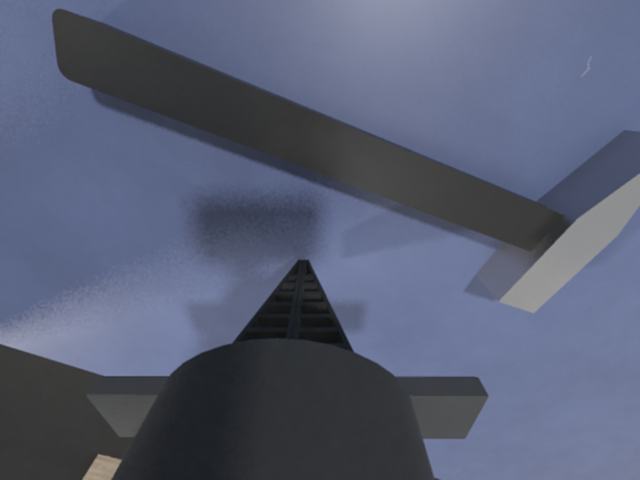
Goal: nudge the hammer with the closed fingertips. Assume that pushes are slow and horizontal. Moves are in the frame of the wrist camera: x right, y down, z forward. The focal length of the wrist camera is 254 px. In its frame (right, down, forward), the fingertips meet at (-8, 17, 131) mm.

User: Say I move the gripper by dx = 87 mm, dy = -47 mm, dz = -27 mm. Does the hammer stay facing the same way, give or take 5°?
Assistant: No

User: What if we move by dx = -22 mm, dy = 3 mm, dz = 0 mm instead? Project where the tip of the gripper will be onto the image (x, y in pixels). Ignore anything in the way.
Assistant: (262, 277)
